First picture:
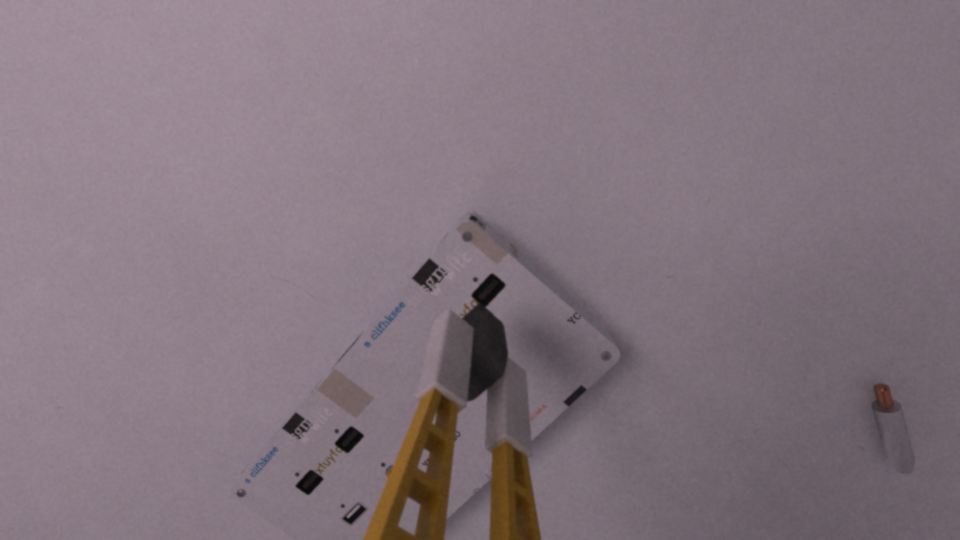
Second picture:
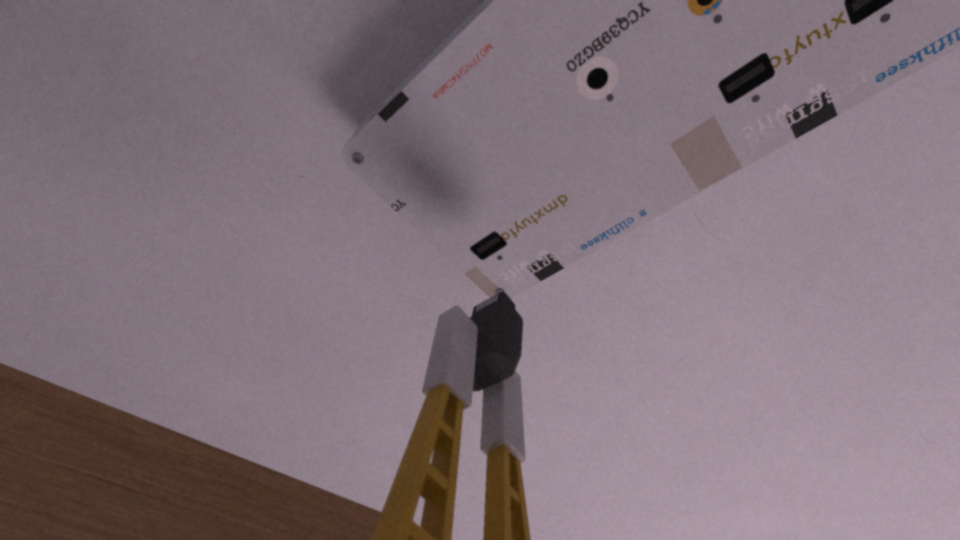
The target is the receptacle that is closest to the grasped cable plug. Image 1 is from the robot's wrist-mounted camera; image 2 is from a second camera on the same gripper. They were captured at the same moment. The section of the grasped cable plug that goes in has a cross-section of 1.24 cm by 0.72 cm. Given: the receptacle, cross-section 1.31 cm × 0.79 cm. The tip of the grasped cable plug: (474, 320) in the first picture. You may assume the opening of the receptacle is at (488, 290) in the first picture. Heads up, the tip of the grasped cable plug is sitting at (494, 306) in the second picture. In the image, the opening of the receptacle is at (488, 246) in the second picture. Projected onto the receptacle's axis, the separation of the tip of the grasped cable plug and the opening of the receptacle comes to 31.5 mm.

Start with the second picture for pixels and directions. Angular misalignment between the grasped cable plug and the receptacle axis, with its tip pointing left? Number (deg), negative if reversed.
-3
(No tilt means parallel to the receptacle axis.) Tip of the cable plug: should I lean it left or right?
Left.
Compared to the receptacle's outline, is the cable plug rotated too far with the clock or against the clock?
with
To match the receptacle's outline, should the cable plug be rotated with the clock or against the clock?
against
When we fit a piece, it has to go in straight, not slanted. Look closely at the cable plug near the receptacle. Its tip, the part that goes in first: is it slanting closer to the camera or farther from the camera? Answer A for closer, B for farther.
B
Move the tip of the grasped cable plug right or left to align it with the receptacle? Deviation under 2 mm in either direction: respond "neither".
left
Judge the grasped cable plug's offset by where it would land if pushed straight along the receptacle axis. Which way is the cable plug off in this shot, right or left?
It's off to the right.
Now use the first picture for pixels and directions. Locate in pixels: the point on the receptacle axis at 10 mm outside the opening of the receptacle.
(487, 298)
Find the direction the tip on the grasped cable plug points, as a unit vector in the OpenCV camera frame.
[-0.02, -0.40, 0.92]
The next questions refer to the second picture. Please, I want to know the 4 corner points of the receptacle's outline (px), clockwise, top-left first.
(468, 248), (495, 230), (508, 244), (481, 261)
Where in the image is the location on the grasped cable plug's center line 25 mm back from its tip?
(485, 360)
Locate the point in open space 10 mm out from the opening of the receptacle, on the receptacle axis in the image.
(486, 262)
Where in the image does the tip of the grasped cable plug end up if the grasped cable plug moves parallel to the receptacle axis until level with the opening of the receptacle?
(498, 247)
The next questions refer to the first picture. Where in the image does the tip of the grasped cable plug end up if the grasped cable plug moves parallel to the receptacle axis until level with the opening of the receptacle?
(478, 290)
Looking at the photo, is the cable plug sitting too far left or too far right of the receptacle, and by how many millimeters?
Too far left, 4 mm
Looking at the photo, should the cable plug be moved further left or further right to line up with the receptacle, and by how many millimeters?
Further right, 4 mm
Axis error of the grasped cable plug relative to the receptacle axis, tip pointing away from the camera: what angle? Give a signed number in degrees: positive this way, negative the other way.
-7
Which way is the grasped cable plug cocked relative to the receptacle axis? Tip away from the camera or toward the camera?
toward
